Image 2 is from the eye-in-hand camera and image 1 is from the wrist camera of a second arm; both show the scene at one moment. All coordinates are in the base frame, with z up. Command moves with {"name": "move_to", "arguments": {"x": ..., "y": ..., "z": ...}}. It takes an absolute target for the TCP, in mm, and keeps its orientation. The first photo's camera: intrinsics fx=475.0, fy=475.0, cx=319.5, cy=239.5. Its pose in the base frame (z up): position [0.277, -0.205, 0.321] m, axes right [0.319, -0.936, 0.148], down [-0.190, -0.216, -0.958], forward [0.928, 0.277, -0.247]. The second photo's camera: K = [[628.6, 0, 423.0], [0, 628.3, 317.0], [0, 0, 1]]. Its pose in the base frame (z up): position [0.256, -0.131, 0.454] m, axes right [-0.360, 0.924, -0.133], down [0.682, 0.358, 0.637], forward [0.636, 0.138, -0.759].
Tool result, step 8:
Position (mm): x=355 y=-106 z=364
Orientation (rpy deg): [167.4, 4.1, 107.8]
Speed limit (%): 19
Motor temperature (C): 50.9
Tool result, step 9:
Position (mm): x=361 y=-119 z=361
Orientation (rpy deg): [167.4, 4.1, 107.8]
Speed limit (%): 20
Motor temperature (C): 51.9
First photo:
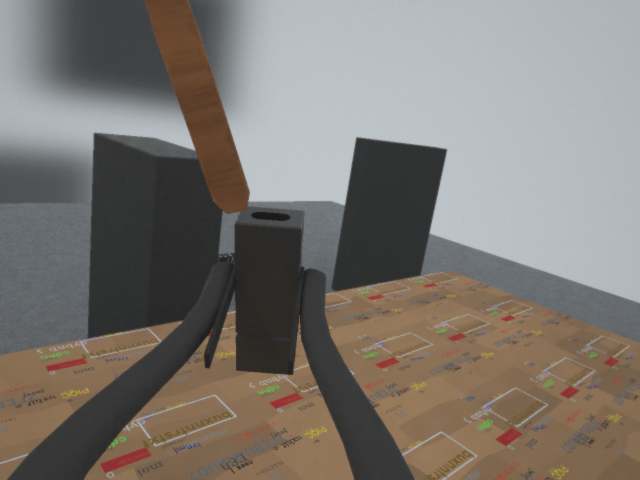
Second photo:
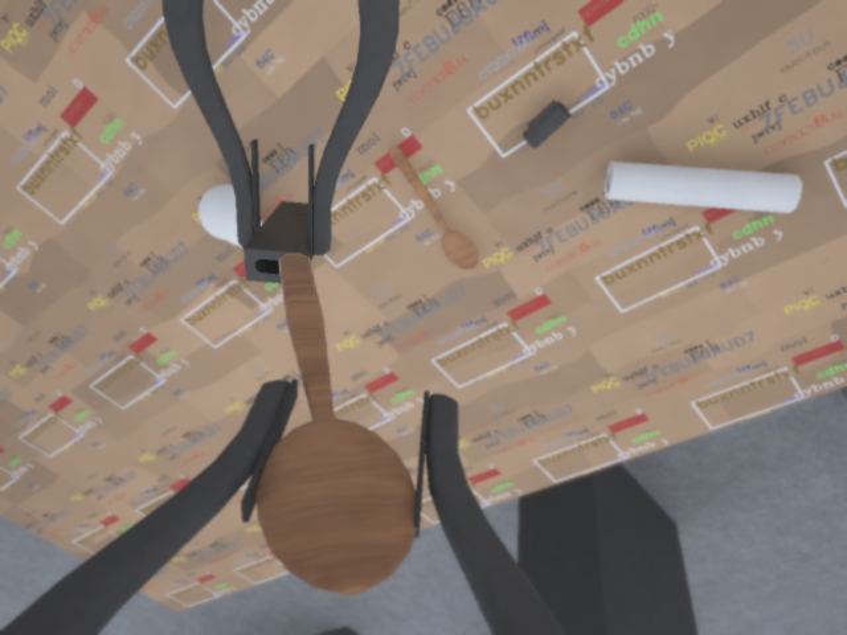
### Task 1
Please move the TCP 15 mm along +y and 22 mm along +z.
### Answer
{"name": "move_to", "arguments": {"x": 361, "y": -104, "z": 383}}
